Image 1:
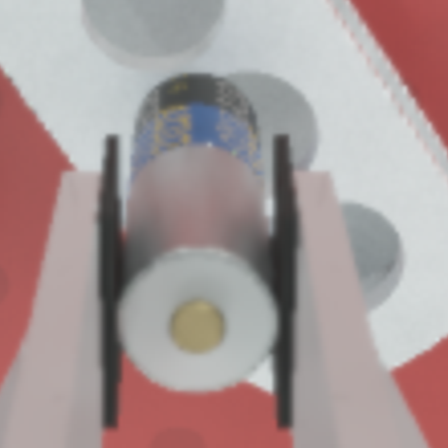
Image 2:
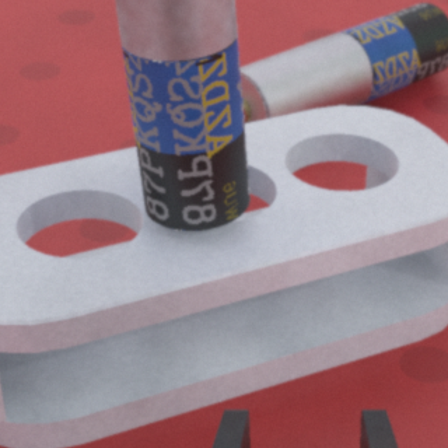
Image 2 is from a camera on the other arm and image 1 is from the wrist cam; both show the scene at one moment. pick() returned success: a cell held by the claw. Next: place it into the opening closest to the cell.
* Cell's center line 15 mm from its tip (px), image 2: [186, 103]
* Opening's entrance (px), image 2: [217, 190]
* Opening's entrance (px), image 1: [247, 137]
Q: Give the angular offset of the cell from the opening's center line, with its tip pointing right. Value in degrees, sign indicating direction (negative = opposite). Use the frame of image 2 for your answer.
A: 4
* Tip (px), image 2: [197, 204]
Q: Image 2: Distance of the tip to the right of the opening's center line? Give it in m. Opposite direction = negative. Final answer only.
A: -0.0027
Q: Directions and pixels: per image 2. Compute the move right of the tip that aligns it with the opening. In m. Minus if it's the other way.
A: 0.0027
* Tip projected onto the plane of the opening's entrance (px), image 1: [195, 125]
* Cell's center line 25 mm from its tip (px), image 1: [196, 213]
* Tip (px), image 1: [196, 130]
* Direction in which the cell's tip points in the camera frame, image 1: [-0.01, -0.24, 0.97]
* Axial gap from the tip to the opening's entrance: 0.0013 m
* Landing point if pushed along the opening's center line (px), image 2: [198, 212]
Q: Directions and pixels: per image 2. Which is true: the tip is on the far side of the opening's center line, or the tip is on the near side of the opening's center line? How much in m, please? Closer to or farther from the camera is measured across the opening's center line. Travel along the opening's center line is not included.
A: 0.0056 m to the near side
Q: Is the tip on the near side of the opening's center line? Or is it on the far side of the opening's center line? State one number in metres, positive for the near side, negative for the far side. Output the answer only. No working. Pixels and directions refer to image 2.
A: 0.0056
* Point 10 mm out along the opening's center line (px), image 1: [250, 174]
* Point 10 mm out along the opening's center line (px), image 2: [215, 126]
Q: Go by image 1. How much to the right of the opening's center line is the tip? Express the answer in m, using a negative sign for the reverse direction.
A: -0.0059
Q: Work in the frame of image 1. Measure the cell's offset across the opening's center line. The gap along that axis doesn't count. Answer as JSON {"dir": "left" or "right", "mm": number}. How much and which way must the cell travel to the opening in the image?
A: {"dir": "right", "mm": 5.9}
